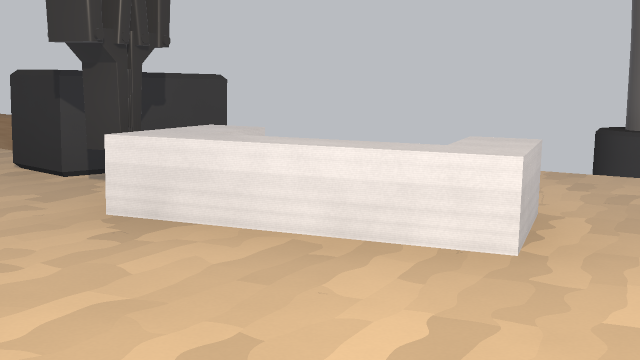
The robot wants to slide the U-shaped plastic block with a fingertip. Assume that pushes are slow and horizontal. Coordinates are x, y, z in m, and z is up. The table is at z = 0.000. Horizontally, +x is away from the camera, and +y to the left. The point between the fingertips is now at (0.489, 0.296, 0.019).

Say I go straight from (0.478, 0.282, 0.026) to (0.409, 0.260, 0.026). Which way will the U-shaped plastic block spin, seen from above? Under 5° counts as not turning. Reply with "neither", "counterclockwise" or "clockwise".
counterclockwise
